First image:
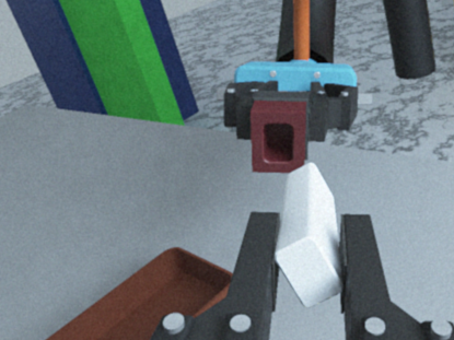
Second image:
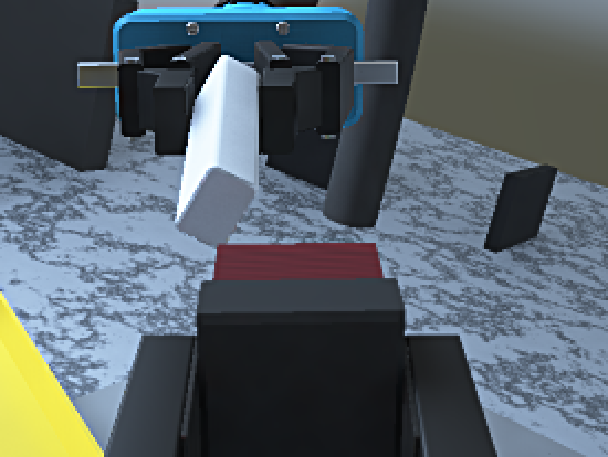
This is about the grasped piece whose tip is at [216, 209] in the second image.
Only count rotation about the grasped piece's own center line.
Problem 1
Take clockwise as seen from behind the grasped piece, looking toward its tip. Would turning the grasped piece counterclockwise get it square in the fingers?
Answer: no

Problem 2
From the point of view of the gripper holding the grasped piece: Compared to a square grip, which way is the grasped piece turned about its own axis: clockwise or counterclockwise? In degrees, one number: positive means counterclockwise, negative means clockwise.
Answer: 30
